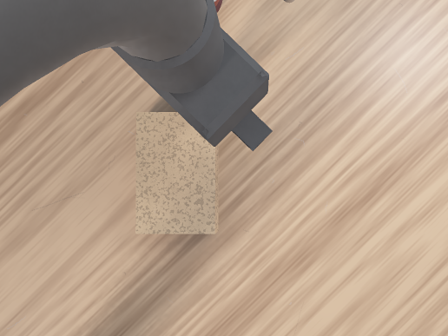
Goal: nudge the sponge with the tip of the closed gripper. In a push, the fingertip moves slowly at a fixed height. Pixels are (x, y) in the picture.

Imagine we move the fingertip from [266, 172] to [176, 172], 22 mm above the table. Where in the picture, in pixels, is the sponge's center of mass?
[178, 173]

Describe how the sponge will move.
It slides along with almost no turn.
